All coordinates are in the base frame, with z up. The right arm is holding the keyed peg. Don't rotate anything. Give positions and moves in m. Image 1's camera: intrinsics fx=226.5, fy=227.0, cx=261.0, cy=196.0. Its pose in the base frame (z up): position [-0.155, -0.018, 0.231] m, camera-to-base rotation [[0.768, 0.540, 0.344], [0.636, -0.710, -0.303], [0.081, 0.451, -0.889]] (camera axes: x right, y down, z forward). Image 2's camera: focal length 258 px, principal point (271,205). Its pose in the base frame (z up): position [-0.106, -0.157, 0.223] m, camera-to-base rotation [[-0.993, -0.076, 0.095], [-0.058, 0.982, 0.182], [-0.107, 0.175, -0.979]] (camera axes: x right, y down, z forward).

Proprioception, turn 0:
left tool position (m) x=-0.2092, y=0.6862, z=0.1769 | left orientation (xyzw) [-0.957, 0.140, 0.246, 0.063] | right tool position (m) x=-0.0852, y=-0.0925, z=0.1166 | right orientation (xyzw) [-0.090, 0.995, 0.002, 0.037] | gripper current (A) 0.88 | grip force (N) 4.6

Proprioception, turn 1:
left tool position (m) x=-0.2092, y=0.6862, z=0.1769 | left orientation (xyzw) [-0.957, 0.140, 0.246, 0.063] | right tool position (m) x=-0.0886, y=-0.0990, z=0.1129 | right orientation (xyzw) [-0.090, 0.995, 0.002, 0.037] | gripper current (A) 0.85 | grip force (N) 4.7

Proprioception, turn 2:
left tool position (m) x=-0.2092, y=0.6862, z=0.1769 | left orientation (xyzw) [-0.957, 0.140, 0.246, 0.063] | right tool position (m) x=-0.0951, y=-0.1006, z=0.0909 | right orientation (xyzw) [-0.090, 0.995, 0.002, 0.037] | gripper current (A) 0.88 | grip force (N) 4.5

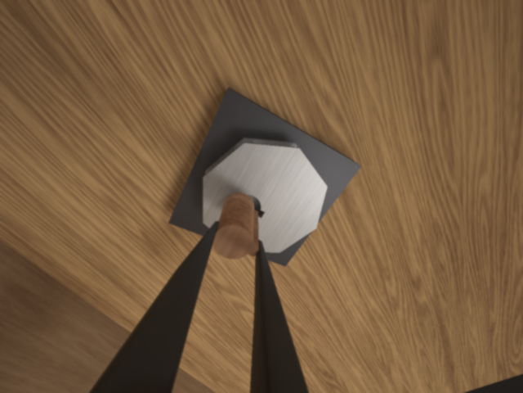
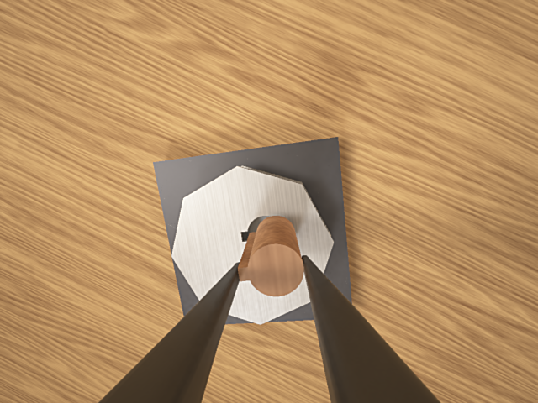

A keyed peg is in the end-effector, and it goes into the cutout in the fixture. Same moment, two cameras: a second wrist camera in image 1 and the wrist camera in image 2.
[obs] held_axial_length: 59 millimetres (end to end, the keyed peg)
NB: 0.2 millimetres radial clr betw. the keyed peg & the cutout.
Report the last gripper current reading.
0.88 A

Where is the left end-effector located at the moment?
x=-0.2092, y=0.6862, z=0.1769
